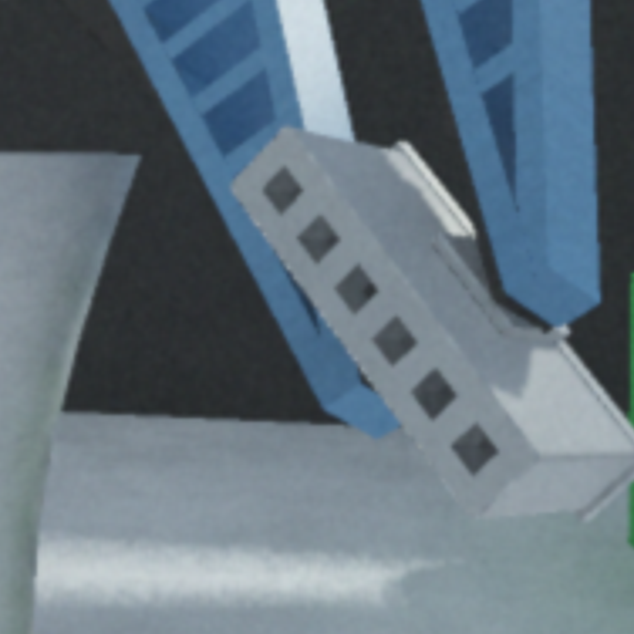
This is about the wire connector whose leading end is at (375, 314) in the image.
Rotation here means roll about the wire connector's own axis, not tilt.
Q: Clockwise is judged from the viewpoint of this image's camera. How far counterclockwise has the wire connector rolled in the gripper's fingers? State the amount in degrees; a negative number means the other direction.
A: 12

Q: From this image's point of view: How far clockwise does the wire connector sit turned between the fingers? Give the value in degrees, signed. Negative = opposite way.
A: -12

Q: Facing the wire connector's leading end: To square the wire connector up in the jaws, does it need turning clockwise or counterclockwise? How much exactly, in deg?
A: Clockwise, 12°

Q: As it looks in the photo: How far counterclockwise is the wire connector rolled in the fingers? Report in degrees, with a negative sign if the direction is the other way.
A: 12
